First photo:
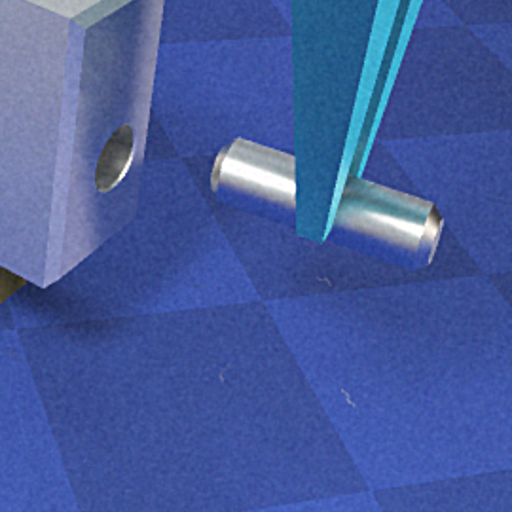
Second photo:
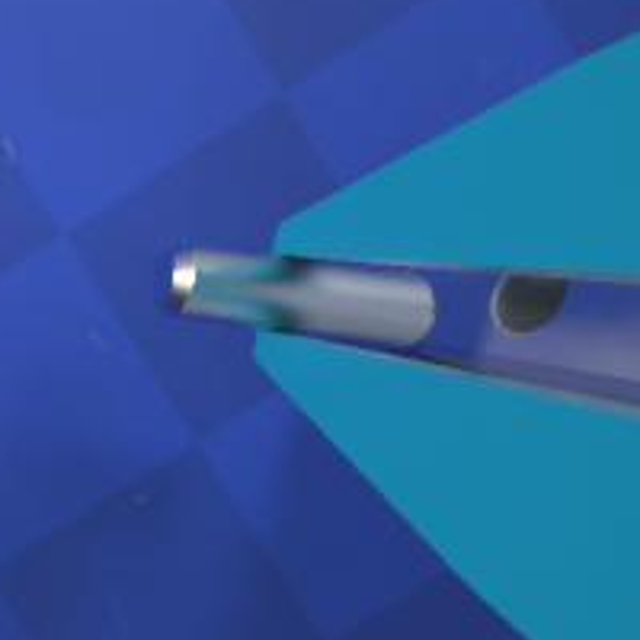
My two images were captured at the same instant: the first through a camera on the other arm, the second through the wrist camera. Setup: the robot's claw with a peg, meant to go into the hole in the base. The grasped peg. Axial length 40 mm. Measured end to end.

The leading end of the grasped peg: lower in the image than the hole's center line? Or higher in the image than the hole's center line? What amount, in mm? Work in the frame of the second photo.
8 mm lower

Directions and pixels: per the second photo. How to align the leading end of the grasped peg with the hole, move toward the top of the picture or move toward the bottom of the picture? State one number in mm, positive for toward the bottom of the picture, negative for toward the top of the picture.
-8

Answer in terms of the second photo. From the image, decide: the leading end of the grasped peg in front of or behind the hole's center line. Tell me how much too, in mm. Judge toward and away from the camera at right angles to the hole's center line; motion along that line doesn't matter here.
3 mm in front
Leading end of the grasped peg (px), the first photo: (219, 166)
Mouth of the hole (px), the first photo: (116, 157)
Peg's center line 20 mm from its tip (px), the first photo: (323, 202)
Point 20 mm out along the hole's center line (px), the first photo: (209, 201)
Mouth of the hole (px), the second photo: (527, 295)
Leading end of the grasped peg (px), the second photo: (416, 313)
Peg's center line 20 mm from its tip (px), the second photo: (290, 295)
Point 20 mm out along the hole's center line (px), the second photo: (407, 257)
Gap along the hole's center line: 17 mm
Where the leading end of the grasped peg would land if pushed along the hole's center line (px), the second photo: (518, 345)
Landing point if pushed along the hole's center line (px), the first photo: (141, 131)

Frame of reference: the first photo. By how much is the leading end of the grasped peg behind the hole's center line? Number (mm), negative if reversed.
5

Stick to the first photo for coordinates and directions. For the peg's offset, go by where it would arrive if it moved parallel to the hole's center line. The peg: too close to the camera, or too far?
Too far
